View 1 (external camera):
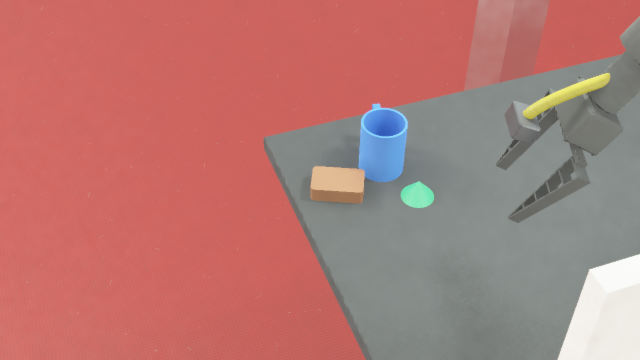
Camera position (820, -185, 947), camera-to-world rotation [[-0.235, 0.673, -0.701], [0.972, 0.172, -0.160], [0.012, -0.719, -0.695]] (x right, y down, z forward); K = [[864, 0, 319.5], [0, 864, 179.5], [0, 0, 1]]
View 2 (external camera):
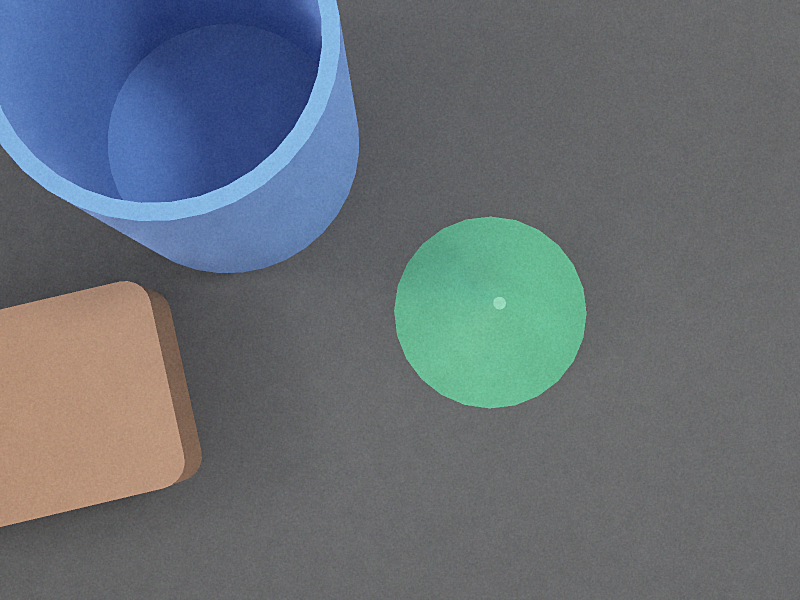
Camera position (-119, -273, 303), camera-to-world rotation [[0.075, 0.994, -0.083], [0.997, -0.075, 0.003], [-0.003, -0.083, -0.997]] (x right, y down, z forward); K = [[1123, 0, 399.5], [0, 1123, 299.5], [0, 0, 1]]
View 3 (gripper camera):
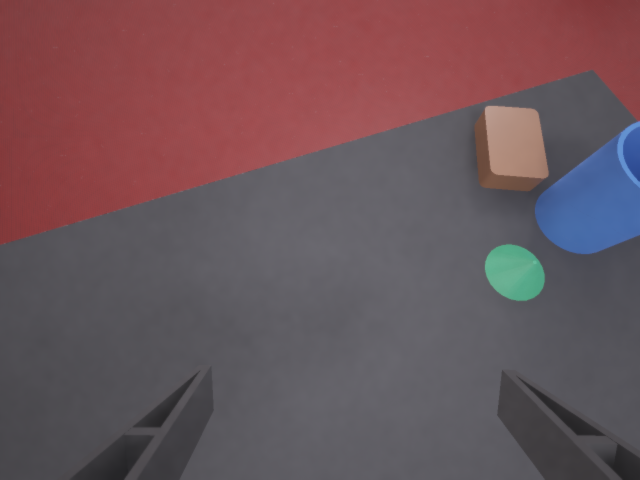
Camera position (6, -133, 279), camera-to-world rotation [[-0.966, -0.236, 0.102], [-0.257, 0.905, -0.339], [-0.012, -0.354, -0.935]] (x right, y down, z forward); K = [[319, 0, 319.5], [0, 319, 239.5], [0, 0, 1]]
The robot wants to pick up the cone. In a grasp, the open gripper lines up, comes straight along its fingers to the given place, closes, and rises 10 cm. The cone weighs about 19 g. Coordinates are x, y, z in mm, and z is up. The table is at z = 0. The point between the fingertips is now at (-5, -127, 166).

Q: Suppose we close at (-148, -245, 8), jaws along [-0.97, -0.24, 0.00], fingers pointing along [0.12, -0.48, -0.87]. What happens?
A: It slips out of the fingers as they lift.
